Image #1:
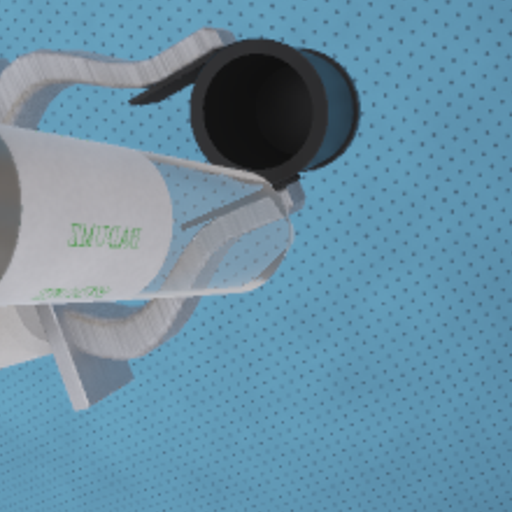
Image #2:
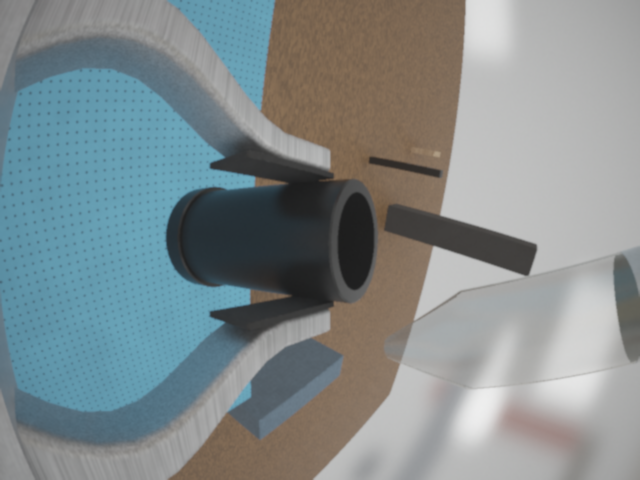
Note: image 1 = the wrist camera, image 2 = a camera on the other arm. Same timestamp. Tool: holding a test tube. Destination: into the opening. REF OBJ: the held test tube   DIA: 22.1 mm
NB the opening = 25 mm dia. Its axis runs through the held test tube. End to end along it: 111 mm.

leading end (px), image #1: [282, 234]
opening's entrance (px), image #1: [257, 111]
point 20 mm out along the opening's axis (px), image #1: [232, 112]
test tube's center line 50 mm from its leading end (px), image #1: [132, 225]
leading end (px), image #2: [389, 347]
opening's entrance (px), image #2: [358, 241]
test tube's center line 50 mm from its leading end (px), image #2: [603, 313]
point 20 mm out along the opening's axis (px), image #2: [437, 243]
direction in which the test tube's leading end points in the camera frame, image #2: [-0.76, 0.24, 0.61]
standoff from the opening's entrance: 10.4 mm
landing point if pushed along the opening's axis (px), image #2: [350, 341]
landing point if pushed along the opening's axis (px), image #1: [292, 226]

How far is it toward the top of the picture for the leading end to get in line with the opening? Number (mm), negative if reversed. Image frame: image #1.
24.1

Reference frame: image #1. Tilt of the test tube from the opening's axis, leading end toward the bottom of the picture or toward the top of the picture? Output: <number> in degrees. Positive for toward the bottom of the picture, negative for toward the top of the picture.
9

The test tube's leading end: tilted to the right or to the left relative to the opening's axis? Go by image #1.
right
